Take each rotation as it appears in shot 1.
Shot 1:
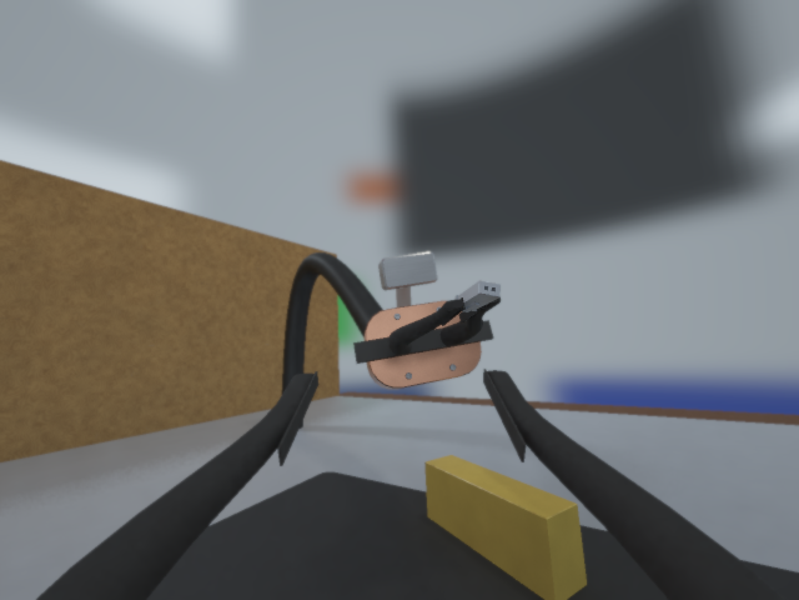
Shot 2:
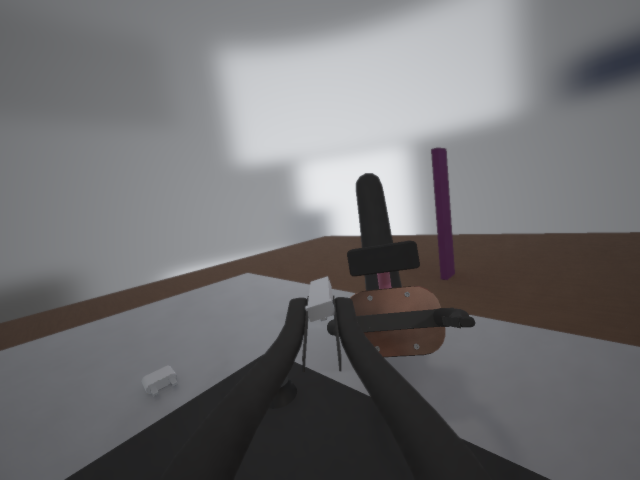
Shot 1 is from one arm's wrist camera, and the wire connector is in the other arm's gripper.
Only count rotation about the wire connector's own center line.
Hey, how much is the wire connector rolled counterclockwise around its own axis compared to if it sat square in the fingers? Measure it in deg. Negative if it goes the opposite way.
-18
